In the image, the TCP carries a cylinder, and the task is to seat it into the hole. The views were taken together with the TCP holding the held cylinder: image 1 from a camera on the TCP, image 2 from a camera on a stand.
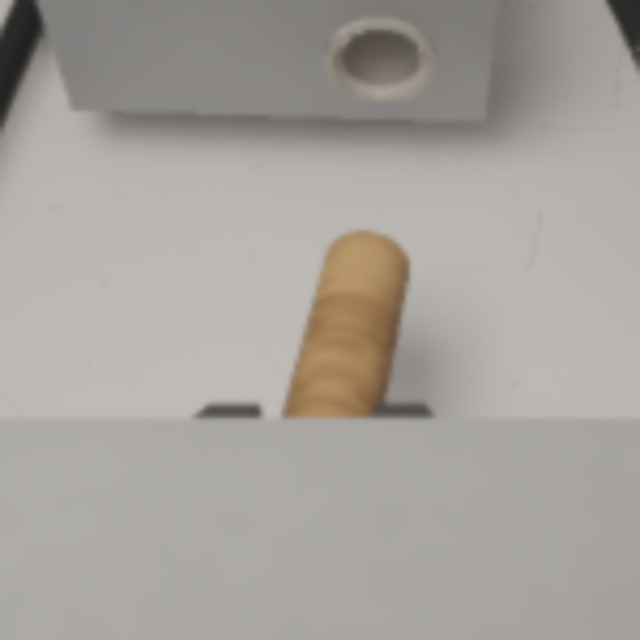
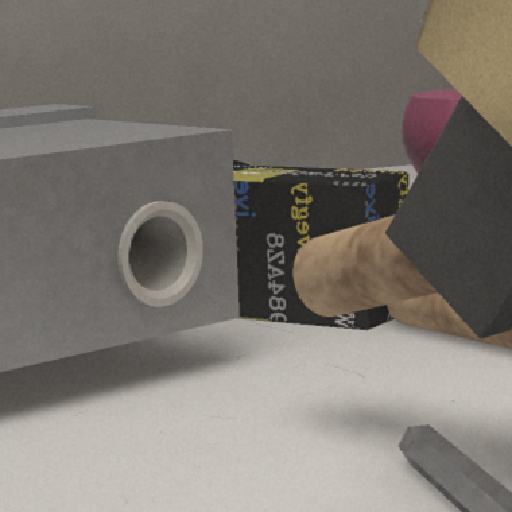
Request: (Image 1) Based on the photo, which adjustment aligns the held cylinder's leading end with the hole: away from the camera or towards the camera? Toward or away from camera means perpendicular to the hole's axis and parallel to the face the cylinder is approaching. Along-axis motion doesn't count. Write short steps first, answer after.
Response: Image 1: tip at (367, 265), hole at (380, 64)
Image 2: tip at (326, 276), hole at (163, 254)
Let g be the gap along the axis, d the offset away from image 1's camera, and s the offset to the right in image 1
s ≈ -0.5 mm
In image 1 it looks 30.8 mm out along the axis: 0.72 g + 0.69 d = 30.8
In image 2 it looks -0.5 mm across the axis (down is positive): 0.97 d - 0.23 s = -0.5
Solving: g = 43.4 mm, d = -0.6 mm
Answer: away
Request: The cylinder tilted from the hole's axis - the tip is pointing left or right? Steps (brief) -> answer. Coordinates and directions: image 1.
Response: Tip at (367, 265)
30 mm back along its center line: (336, 400)
If it were straight, that would be at (358, 436)
The difference has a component of 23.8 px left
At about 7.07 px/mm, that's 23.8 / 7.07 = 3.4 mm
Its rear end leans asin(3.4 / 30) = 7° that way, so its tip points right
Answer: right
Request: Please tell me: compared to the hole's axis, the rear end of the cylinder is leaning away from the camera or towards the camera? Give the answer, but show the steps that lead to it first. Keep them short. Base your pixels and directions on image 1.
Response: If it were straight, the cylinder would be seen about 55° from end-on
It's seen about 40° from end-on
Its rear end leans 55 - 40 = 15° towards the camera, so its tip points away from the camera
Answer: towards
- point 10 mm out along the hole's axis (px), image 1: (378, 107)
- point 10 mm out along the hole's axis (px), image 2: (198, 259)
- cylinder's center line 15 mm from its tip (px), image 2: (381, 262)
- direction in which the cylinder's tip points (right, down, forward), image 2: [-0.57, 0.15, 0.81]
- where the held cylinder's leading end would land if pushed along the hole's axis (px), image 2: (161, 251)
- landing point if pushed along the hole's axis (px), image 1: (377, 61)
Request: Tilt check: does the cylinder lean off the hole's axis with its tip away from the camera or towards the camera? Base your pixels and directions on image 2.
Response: away
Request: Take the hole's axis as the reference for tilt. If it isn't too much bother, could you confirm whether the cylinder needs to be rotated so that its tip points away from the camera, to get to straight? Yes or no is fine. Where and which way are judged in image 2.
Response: No
